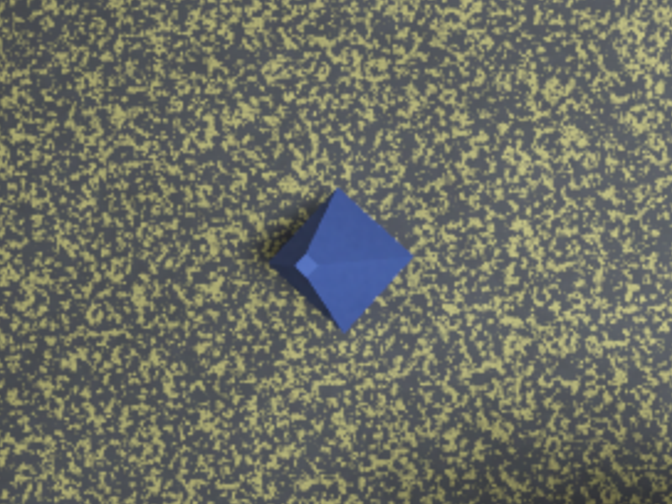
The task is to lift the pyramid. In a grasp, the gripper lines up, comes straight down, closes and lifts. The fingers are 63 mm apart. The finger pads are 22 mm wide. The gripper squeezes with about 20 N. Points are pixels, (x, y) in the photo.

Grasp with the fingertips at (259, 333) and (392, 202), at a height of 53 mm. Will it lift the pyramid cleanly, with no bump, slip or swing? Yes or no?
Yes
